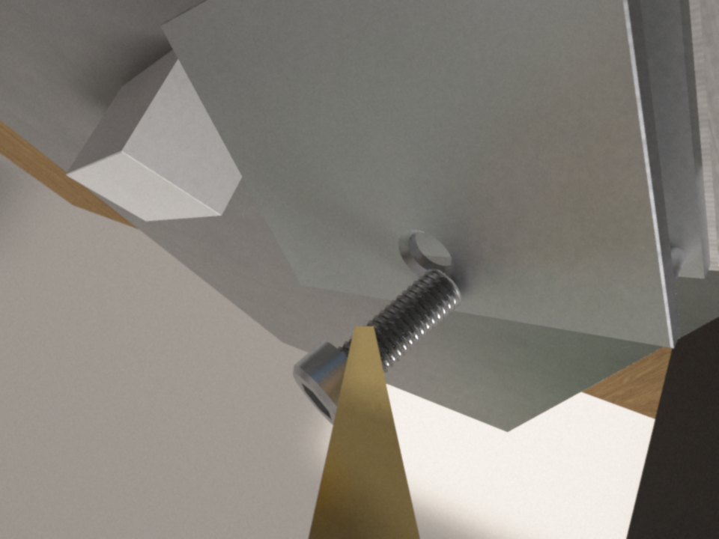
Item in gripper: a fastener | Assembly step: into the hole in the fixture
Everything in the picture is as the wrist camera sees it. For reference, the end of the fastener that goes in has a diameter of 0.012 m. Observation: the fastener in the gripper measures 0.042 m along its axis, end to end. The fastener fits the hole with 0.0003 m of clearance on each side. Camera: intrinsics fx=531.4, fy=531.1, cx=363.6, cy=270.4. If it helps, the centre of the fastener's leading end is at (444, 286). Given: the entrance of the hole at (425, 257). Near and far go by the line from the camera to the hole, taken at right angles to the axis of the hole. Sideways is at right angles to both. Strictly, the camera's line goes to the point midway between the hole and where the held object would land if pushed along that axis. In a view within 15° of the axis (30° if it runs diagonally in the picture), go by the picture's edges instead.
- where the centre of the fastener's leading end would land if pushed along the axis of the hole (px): (447, 283)
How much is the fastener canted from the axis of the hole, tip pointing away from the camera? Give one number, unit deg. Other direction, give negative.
-11
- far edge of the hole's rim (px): (415, 268)
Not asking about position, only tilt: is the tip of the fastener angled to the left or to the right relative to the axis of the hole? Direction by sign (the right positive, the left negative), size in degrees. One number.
+6
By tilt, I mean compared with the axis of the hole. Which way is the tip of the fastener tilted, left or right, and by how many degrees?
Right, 6 degrees
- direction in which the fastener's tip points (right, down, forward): [0.72, -0.59, 0.35]
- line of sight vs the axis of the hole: 52°
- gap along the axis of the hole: 1 mm
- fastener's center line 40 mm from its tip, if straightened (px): (343, 403)
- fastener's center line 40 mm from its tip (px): (323, 395)
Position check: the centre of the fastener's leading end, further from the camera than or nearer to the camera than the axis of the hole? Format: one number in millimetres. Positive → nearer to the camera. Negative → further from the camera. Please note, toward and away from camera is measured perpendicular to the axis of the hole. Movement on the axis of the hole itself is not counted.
-2
